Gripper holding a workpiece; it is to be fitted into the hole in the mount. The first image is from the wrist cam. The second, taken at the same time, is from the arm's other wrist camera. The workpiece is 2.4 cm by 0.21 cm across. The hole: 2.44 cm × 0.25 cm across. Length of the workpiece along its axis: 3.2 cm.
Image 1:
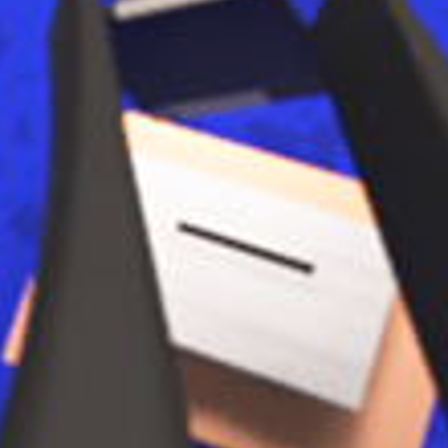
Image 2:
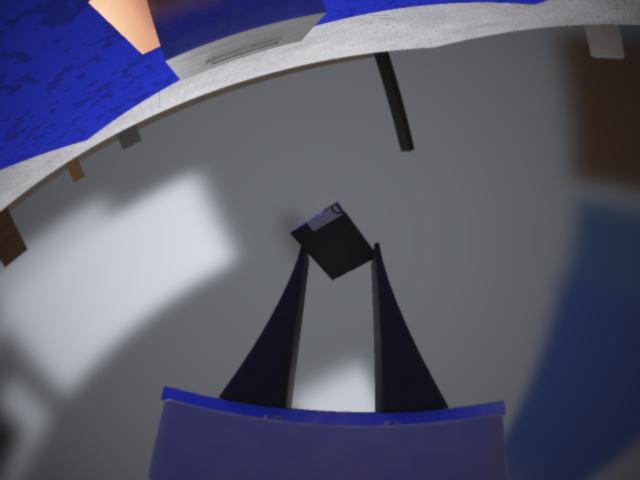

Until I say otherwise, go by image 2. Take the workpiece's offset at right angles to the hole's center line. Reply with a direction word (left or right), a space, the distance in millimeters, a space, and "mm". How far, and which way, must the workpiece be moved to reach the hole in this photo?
left 2.9 mm

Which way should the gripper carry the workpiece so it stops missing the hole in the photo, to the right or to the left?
It should carry it to the left.

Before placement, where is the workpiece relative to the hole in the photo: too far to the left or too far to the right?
It's too far to the right.

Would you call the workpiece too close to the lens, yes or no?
No

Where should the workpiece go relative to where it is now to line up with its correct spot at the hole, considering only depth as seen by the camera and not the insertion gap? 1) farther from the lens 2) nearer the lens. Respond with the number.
2

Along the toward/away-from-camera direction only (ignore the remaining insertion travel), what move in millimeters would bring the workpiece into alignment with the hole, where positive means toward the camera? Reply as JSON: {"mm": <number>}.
{"mm": 5.6}

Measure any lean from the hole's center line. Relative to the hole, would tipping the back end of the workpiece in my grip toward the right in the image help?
No

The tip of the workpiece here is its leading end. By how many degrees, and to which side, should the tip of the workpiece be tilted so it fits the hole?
18° to the right

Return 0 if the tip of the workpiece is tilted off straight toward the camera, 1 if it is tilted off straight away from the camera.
0

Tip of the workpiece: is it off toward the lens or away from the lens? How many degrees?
Toward the lens, 2°
